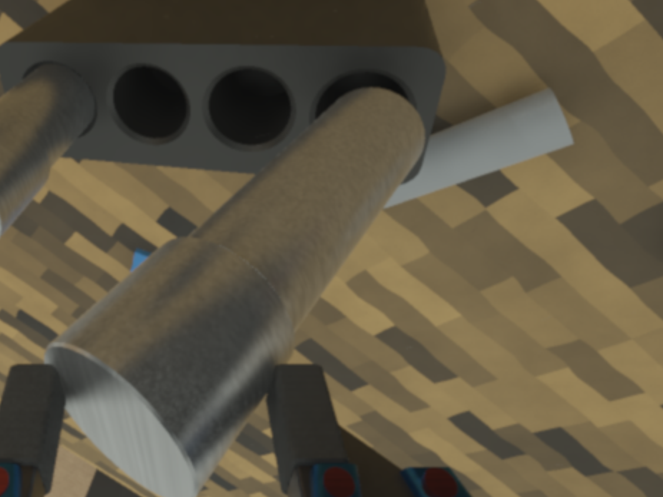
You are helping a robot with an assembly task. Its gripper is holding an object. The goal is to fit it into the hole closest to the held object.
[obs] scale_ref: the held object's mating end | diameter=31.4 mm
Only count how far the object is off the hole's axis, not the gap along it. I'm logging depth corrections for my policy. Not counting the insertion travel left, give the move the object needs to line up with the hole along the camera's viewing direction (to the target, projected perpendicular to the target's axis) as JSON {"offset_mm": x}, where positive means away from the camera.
{"offset_mm": 3.1}
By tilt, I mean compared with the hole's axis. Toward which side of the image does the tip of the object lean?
Right
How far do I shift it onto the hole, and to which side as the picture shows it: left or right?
4.2 mm to the left
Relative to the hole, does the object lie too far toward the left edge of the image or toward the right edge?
It lies too far toward the right edge.
